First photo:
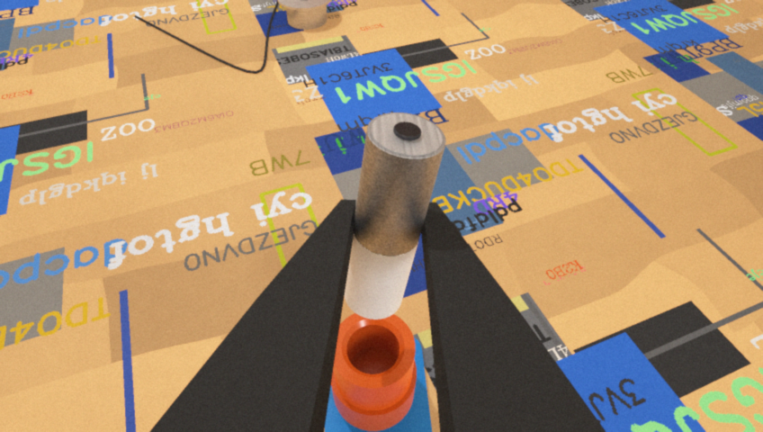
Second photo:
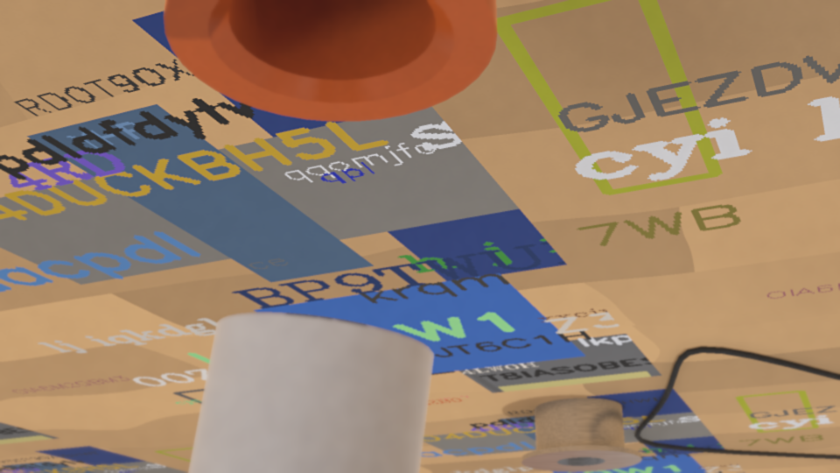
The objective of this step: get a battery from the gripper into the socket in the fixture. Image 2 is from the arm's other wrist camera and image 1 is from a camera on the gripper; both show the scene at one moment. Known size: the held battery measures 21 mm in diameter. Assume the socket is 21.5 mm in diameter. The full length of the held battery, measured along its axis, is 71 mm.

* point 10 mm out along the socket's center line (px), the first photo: (373, 334)
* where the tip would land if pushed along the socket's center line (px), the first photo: (373, 335)
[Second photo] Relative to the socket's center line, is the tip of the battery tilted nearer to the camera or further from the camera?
nearer
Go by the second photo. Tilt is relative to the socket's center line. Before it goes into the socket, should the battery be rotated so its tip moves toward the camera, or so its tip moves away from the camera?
It should be rotated so its tip moves away from the camera.
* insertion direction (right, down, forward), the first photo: [-0.01, 0.66, 0.75]
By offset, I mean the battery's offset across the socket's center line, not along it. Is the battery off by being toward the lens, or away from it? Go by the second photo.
Away from the lens, 4.9 mm.
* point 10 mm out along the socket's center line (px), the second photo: (329, 126)
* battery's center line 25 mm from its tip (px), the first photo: (382, 248)
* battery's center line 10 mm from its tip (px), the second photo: (310, 442)
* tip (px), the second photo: (326, 337)
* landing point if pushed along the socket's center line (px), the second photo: (336, 67)
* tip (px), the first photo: (373, 295)
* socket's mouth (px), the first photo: (373, 346)
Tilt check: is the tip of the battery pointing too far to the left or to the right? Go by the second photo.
right
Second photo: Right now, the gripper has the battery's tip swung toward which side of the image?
Right
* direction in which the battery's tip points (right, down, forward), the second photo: [0.13, -0.95, 0.30]
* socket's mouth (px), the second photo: (332, 41)
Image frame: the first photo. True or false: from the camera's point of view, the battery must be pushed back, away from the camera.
False
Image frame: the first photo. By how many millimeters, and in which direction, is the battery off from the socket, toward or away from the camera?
4.9 mm away from the camera
